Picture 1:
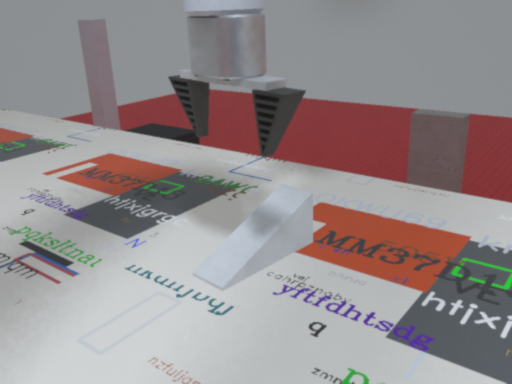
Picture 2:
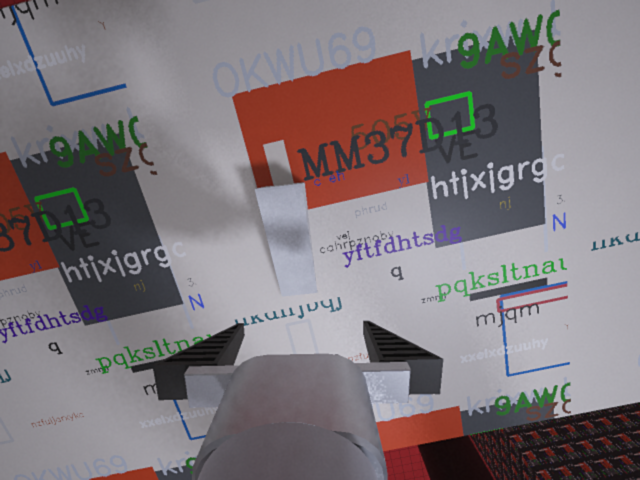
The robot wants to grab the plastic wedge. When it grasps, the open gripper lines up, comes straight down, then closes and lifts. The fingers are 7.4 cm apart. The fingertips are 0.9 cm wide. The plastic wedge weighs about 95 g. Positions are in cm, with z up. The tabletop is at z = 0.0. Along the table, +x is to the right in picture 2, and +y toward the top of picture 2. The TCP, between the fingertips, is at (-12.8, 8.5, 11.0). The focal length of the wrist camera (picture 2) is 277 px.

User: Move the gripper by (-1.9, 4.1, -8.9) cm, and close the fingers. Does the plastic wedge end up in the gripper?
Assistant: Yes

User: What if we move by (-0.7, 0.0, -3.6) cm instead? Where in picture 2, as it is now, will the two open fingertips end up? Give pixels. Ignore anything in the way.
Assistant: (247, 303) and (345, 301)

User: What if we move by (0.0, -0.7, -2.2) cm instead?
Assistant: (252, 321) and (357, 319)

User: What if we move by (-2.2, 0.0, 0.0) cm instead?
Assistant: (209, 329) and (328, 326)

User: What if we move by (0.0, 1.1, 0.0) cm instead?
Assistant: (243, 313) and (363, 310)
